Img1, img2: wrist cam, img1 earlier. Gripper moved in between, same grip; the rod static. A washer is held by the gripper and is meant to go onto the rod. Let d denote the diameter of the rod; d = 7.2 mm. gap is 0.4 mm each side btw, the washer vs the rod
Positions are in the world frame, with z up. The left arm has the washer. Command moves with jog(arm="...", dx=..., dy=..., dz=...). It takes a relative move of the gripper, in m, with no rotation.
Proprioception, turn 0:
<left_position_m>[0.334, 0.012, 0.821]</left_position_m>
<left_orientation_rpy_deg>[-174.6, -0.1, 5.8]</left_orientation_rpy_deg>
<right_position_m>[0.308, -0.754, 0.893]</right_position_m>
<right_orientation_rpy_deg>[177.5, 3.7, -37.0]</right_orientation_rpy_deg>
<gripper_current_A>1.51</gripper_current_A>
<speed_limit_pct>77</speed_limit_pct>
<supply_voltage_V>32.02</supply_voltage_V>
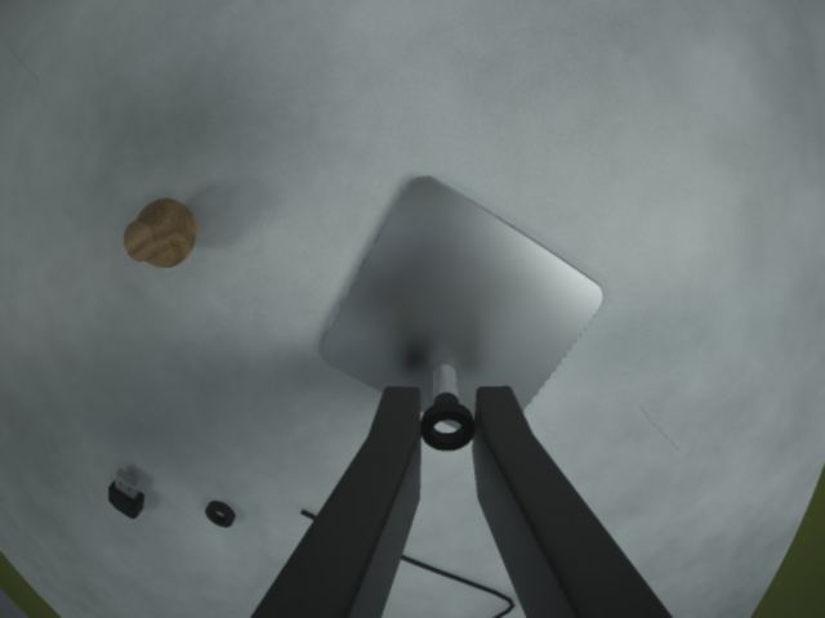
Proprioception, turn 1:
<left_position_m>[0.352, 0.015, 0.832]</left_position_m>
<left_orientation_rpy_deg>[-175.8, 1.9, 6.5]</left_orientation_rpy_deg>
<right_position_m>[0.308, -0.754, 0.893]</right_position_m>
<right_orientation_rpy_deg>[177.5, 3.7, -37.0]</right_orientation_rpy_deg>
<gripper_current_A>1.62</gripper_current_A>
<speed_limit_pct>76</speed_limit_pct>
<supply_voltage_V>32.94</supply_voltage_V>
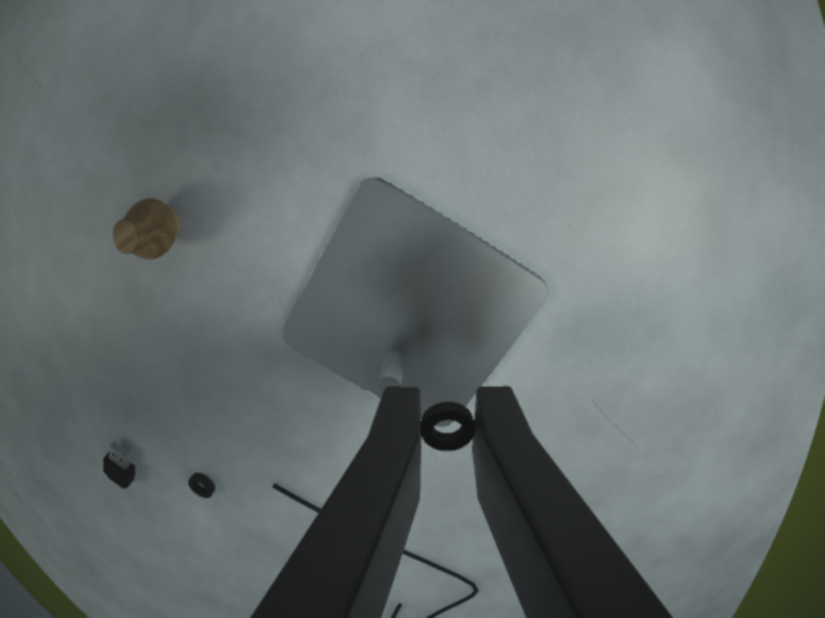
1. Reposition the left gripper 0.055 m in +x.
jog(arm="left", dx=0.055, dy=0.000, dz=0.000)

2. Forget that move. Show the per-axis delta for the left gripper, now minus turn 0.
[0.018, 0.003, 0.011]
